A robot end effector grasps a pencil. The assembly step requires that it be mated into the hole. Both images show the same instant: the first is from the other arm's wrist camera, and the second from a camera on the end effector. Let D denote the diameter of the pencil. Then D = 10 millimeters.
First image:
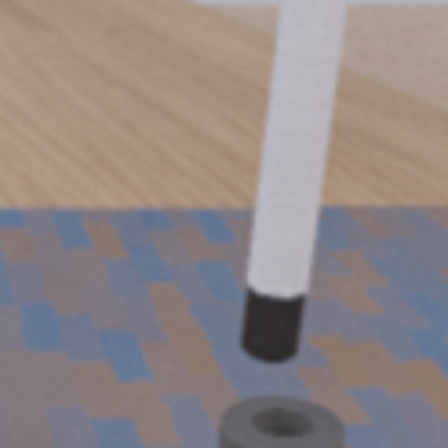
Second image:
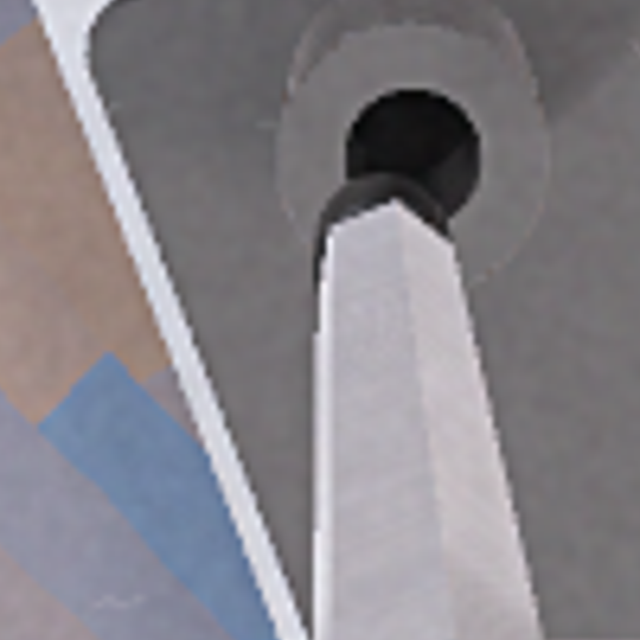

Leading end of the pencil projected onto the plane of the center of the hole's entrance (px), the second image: (382, 202)
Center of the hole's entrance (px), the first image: (283, 422)
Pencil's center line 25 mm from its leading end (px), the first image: (286, 211)
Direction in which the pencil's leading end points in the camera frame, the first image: [-0.11, 0.95, 0.29]

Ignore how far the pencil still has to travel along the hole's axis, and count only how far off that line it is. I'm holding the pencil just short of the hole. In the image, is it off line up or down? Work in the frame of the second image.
down
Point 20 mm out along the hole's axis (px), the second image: (415, 212)
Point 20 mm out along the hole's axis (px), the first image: (293, 314)
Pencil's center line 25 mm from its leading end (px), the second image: (389, 313)

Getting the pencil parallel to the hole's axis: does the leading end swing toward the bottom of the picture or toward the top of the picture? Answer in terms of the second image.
Up
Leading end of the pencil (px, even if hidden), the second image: (382, 240)
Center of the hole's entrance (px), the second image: (413, 158)
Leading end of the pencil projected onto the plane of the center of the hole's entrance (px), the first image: (261, 425)
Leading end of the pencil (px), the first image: (268, 353)
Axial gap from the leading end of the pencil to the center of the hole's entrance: 13.4 mm

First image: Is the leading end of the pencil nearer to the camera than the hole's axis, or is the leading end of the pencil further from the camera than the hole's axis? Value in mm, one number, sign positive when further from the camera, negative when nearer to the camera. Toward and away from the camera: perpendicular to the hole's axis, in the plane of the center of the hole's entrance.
-2.0

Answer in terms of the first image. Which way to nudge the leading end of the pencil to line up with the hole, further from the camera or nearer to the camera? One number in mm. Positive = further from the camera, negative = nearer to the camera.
2.0
